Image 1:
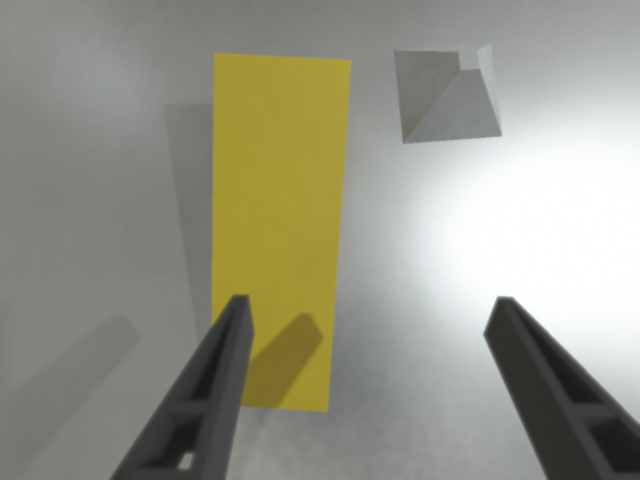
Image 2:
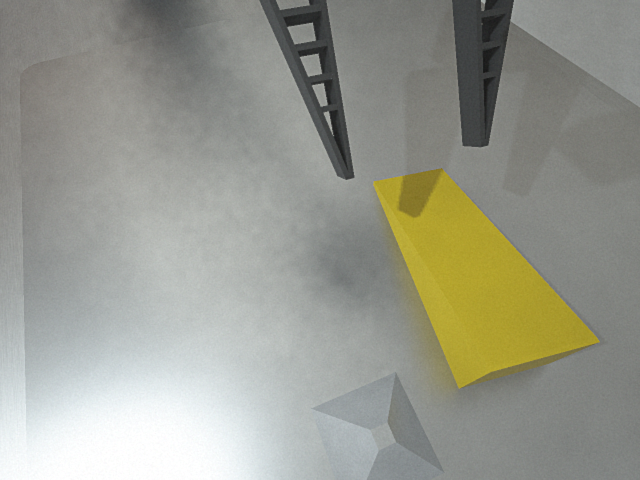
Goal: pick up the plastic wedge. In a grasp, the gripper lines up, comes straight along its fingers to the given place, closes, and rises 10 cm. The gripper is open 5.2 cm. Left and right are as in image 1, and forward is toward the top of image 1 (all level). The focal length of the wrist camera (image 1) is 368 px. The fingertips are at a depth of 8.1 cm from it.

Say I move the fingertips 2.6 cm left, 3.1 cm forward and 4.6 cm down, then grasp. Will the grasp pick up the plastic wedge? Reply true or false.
true

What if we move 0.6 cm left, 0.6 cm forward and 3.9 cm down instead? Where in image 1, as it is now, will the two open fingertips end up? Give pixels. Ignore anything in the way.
[256, 284] and [415, 284]

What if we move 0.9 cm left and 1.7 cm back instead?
[209, 396] and [451, 398]

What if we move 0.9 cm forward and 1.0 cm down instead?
[260, 272] and [469, 273]

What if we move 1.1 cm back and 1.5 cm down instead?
[262, 350] and [465, 351]
